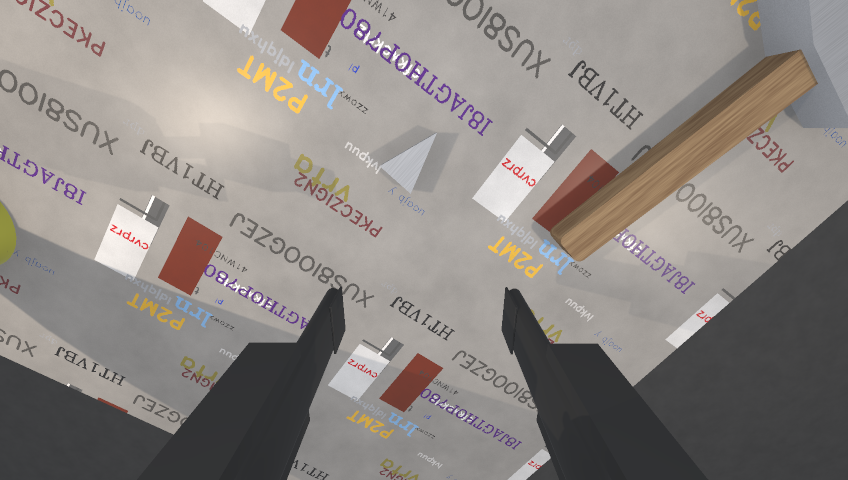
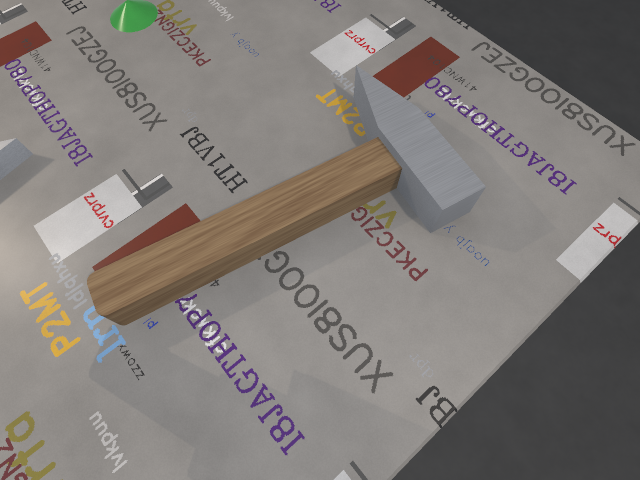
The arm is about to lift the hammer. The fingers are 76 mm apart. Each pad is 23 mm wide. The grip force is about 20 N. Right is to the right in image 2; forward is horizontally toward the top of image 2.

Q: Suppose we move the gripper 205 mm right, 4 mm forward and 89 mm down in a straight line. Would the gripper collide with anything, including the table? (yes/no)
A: no
